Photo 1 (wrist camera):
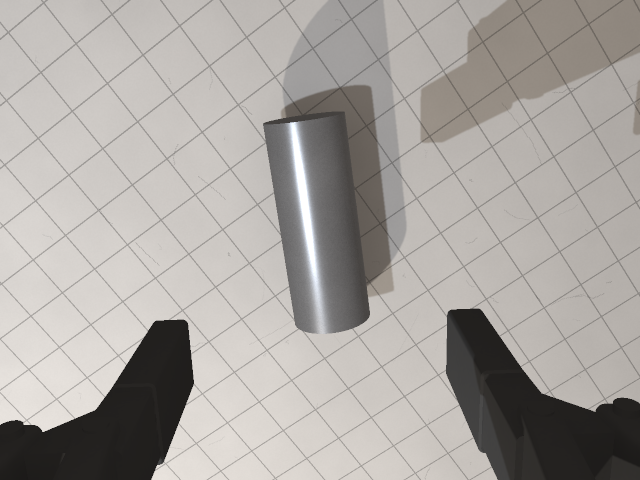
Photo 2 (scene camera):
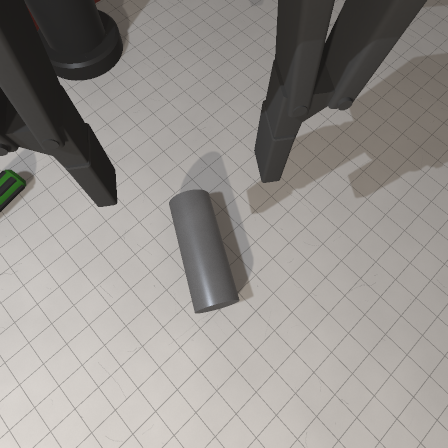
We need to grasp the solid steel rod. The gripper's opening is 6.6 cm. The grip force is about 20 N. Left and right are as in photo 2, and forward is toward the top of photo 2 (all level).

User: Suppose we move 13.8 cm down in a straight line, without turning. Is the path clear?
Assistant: Yes.
